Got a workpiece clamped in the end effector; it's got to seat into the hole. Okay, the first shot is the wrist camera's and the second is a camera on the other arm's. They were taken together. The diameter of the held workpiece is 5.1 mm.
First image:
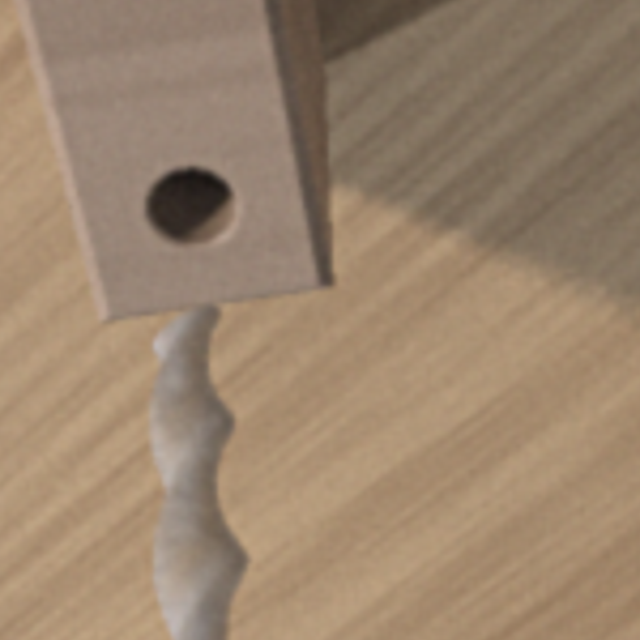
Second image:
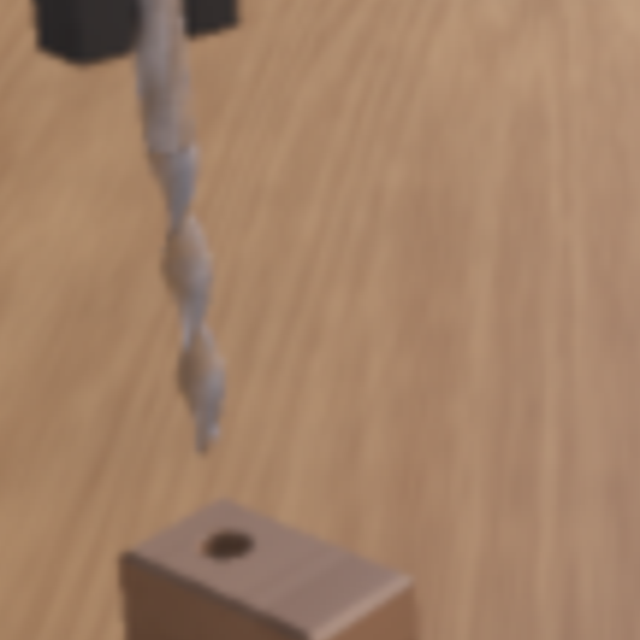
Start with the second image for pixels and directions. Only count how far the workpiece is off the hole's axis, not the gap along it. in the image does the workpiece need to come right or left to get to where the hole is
right

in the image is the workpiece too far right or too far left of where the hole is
too far left

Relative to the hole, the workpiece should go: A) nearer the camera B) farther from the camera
A

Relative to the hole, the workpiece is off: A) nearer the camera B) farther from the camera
B

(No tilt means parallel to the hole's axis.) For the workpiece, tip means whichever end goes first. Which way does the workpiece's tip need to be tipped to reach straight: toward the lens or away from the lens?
Toward the lens, by 3°.

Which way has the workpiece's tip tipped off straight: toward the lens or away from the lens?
Away from the lens, by 3°.

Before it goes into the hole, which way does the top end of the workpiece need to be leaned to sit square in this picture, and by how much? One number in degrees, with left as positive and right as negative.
-3°
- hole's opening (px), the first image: (193, 208)
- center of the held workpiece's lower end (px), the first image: (187, 329)
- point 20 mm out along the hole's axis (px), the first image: (181, 376)
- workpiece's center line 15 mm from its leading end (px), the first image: (195, 470)
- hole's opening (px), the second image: (224, 544)
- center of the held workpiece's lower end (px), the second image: (207, 442)
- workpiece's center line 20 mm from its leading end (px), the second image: (187, 276)
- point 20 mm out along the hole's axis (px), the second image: (214, 382)
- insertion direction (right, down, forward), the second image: [0.01, 0.85, 0.52]
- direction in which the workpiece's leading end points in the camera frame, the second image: [0.06, 0.82, 0.57]
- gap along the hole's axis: 12.1 mm
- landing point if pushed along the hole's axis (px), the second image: (214, 538)
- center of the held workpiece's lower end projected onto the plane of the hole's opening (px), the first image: (194, 232)

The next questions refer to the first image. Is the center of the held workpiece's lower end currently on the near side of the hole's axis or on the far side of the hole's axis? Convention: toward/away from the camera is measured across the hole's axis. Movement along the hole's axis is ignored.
far side

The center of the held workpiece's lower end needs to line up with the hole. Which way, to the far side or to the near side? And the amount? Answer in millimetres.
1.9 mm to the near side
